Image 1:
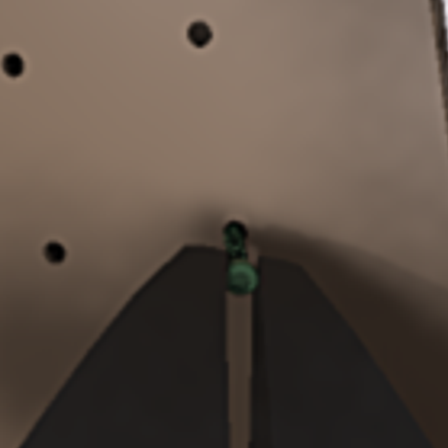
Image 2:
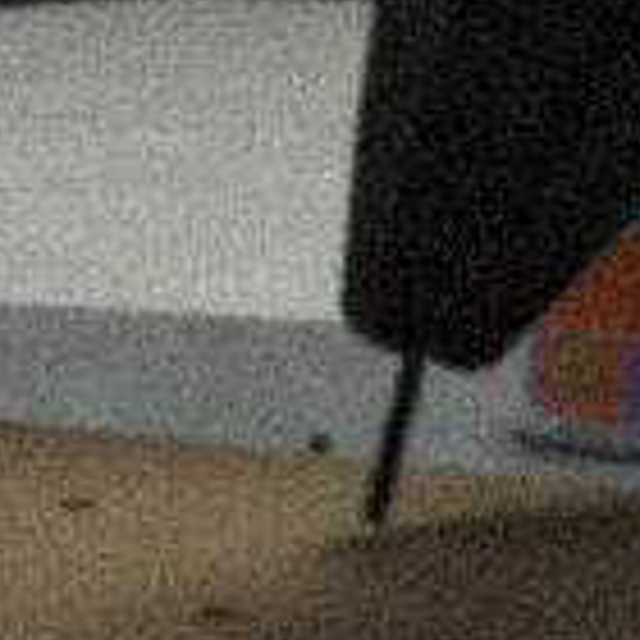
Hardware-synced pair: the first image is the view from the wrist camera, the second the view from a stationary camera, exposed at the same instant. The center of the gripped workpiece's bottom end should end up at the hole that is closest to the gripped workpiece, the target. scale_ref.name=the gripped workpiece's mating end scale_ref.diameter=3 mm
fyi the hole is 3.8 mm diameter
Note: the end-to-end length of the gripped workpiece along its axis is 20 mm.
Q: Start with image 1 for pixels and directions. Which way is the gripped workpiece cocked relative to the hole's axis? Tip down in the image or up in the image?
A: Up
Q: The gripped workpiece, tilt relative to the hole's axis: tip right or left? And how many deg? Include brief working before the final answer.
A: Tip at (233, 234)
20 mm back along its center line: (240, 279)
If it were straight, that would be at (194, 272)
The difference has a component of 44.0 px right
At about 7.4 px/mm, that's 44.0 / 7.4 = 5.9 mm
Its rear end leans asin(5.9 / 20) = 17° that way, so its tip points left
Final answer: 17 degrees left
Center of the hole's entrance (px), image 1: (235, 232)
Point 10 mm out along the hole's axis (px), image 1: (217, 250)
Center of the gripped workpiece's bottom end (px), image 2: (372, 524)
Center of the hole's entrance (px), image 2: (372, 541)
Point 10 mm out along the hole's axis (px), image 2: (377, 428)
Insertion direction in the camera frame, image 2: [0.02, 0.95, 0.33]
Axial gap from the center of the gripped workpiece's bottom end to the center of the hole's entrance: 1.5 mm
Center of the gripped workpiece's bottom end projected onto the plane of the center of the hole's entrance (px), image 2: (371, 541)
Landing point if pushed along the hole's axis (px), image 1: (235, 231)
